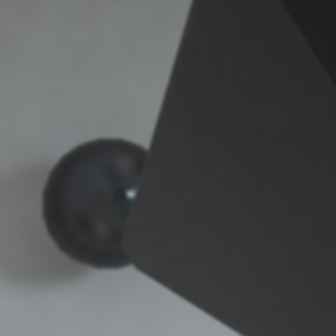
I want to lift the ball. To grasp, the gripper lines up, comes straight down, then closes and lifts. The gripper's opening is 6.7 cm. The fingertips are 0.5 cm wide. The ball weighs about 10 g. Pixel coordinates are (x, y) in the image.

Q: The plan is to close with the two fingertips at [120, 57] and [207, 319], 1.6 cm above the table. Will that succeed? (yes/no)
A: no
